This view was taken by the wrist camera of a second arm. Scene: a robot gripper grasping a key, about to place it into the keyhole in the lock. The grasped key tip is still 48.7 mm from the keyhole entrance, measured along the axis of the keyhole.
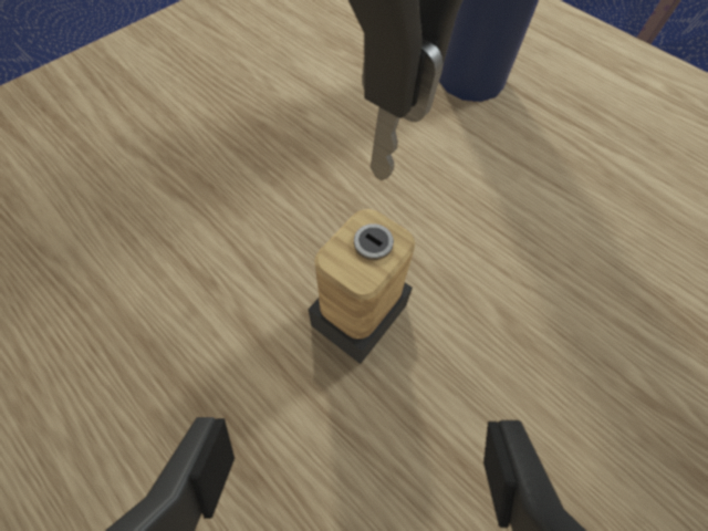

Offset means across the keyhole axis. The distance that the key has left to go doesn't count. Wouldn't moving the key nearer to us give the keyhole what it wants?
No
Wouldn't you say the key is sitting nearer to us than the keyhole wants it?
Yes
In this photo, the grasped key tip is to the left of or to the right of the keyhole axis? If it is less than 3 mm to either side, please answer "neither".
neither
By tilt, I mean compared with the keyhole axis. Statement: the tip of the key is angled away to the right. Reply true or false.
false
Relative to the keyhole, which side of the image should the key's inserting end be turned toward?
Right
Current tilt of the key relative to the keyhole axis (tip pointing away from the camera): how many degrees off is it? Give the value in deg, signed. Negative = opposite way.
-1
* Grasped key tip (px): (380, 177)
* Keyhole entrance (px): (373, 239)
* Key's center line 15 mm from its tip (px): (385, 148)
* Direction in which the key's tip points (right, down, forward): [-0.07, 0.49, 0.87]
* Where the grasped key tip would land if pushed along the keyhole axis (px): (372, 242)
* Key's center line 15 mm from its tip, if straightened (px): (383, 149)
